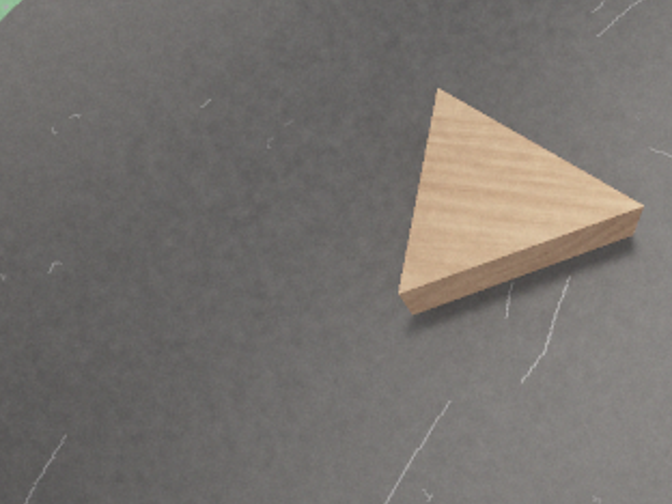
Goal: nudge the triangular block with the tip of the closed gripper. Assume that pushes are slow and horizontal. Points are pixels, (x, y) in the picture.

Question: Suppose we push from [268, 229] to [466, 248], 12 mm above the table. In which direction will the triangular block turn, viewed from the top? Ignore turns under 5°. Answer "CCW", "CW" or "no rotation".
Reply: CCW
